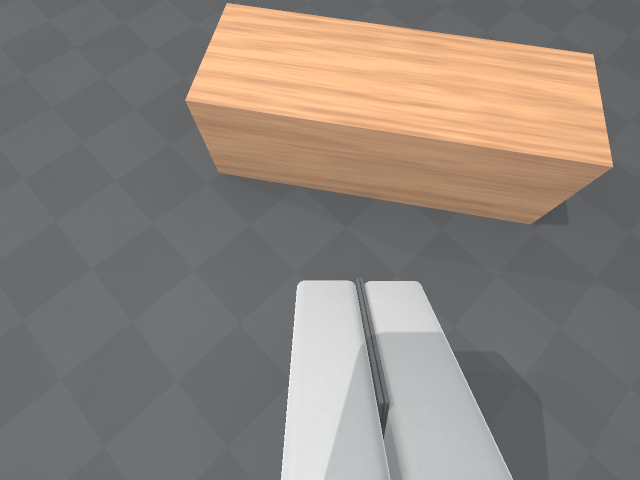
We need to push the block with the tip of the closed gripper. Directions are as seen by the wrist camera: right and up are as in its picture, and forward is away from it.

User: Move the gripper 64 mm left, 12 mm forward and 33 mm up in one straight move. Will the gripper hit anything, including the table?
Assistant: No

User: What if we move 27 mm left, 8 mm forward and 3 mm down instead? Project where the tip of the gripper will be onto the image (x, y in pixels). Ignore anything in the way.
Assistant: (246, 312)
